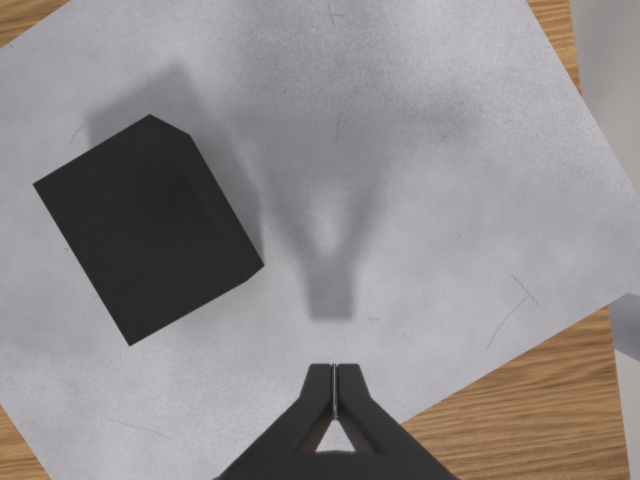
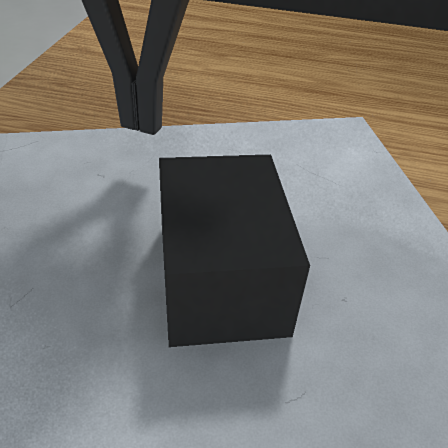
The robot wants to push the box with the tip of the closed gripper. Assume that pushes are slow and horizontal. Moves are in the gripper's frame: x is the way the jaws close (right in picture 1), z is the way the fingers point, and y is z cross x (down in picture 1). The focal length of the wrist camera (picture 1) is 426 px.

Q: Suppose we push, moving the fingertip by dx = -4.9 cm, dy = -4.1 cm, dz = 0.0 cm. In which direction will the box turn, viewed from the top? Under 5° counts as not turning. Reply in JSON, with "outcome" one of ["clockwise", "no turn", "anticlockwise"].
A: {"outcome": "no turn"}

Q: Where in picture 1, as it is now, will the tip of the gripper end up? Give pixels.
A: (205, 273)
